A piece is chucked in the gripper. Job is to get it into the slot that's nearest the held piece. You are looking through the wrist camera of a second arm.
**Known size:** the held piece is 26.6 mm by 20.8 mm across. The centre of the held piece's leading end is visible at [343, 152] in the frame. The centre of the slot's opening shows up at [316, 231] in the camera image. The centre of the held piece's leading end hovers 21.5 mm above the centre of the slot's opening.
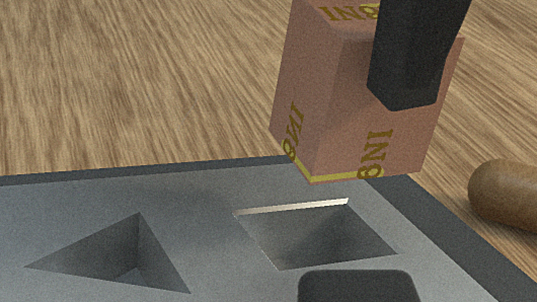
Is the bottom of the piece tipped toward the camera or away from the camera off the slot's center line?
away
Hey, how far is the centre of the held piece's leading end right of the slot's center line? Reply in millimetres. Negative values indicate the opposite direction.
3
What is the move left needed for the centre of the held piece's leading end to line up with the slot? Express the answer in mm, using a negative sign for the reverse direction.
3
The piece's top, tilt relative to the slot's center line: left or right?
right
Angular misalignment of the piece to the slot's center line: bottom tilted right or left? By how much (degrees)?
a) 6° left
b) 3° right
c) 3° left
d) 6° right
c
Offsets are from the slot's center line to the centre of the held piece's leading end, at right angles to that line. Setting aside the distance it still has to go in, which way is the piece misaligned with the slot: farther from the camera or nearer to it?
Nearer
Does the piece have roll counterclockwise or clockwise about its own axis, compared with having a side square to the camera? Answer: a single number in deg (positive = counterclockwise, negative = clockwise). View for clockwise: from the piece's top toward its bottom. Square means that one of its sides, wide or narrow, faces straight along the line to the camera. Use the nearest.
35
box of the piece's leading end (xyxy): [268, 121, 419, 186]
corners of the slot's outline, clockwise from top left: [235, 211], [347, 200], [399, 251], [280, 268]
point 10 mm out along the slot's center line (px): [323, 193]
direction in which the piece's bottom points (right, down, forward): [-0.17, 0.75, 0.65]
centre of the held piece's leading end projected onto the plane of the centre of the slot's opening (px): [326, 238]
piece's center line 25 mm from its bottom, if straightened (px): [366, 37]
